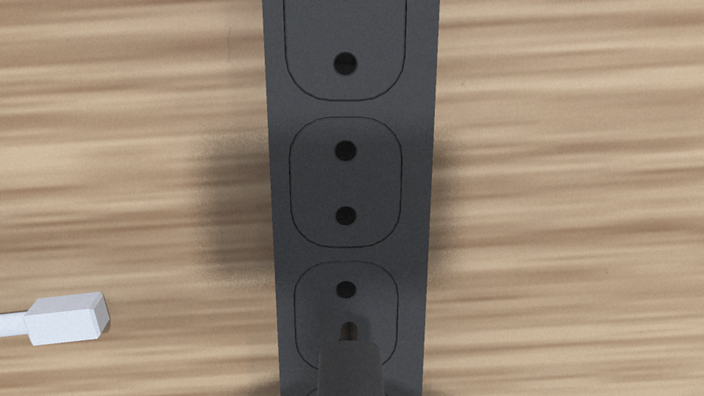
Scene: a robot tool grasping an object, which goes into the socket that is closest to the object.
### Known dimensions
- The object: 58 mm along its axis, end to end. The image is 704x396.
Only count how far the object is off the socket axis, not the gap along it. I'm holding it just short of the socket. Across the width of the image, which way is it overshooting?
To the right.
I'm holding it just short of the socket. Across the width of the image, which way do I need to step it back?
To the left.
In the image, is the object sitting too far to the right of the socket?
Yes
